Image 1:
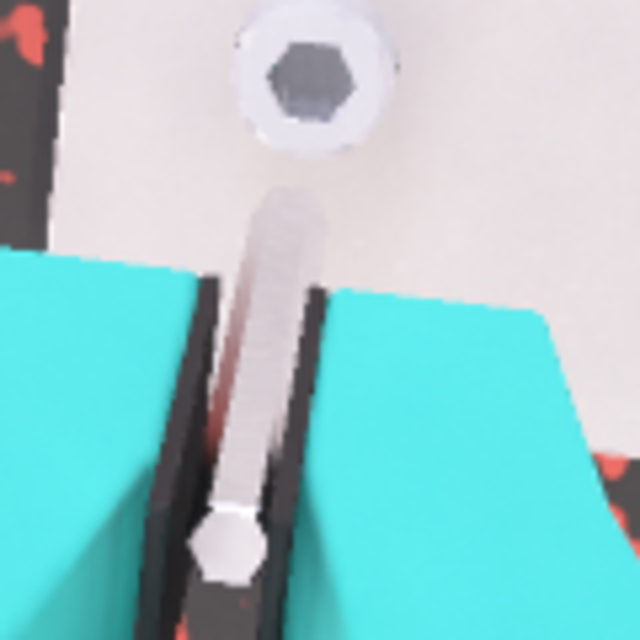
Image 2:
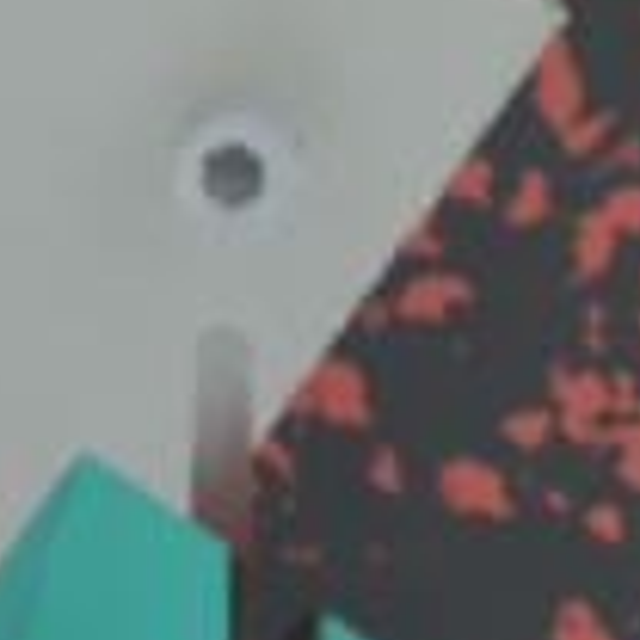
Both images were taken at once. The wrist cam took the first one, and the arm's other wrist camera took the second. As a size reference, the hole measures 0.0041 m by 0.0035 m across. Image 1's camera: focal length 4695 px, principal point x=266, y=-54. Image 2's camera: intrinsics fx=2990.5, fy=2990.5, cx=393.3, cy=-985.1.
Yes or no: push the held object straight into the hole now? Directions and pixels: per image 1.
Yes. It's lined up and straight, so guide it straight in.
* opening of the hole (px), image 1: x=311, y=82
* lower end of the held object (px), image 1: x=289, y=219
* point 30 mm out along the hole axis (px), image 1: x=271, y=286
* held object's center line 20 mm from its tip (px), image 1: x=259, y=382
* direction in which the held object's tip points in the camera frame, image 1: [0.06, -0.24, 0.97]
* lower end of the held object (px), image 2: x=224, y=351
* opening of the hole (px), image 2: x=233, y=176
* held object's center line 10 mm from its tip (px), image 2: x=221, y=453
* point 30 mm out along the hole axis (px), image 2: x=224, y=445
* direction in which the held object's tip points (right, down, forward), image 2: [-0.04, -0.03, 1.00]
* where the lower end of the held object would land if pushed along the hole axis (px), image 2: x=230, y=174
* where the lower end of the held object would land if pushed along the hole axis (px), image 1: x=315, y=83
